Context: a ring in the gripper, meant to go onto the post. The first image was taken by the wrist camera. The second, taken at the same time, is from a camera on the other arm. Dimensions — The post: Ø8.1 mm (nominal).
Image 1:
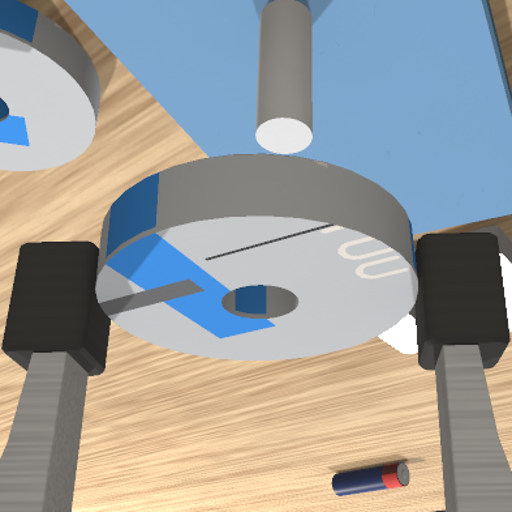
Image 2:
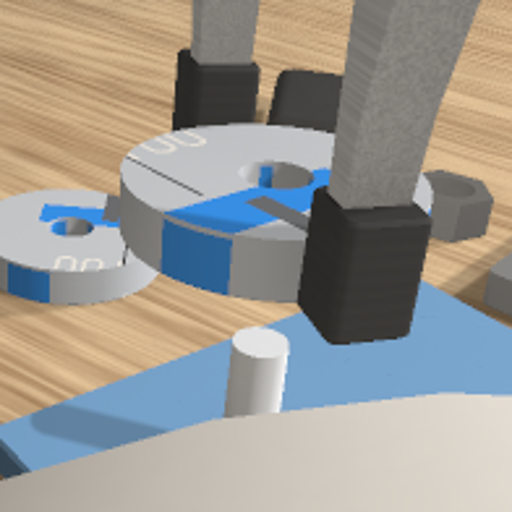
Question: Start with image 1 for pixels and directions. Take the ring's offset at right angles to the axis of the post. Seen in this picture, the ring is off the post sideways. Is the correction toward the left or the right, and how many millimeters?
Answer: Toward the right, 2.9 mm
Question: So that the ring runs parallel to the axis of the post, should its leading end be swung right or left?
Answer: right
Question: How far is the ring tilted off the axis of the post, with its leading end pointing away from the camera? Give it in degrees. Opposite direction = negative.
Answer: +1
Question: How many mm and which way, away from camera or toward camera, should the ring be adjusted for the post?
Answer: 1.5 mm away from the camera.
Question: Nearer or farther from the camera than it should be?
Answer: nearer
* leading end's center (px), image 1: (259, 247)
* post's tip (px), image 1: (284, 136)
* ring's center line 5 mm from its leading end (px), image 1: (260, 282)
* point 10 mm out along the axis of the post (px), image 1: (283, 196)
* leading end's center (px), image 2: (271, 231)
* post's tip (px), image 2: (260, 342)
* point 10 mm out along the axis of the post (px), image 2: (268, 280)
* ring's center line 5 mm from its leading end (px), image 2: (274, 195)
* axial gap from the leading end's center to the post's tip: 18.9 mm
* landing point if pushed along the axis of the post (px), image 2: (255, 354)
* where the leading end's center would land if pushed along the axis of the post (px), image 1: (263, 128)
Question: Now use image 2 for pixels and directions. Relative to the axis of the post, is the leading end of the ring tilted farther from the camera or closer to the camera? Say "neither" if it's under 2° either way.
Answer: neither
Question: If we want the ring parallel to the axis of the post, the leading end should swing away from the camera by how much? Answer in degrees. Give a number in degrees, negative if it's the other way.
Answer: +1
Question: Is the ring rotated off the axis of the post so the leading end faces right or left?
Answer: right
